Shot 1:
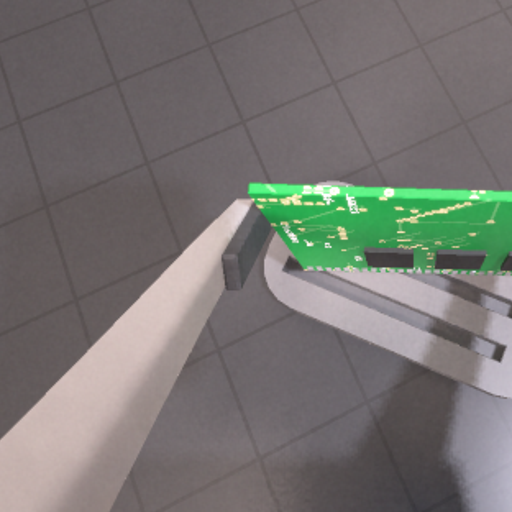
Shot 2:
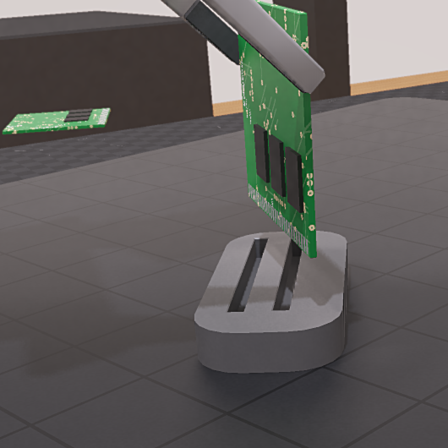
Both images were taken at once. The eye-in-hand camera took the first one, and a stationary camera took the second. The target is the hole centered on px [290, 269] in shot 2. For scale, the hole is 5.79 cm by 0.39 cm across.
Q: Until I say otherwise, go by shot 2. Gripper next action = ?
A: Twist the gripped object 21° clockwise, as seen from its upper end. Move the gripped object 2.1 mm right and 5.7 mm away from the camera. Then push it straight in.
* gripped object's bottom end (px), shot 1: (428, 270)
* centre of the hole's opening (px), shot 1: (409, 267)
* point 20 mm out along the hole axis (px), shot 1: (406, 248)
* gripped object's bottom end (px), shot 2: (279, 223)
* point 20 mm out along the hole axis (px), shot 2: (285, 195)
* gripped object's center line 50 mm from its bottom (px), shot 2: (268, 20)
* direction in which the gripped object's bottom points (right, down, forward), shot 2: [0.03, 0.94, 0.34]
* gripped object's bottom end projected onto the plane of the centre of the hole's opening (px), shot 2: (282, 277)
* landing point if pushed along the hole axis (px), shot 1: (428, 282)
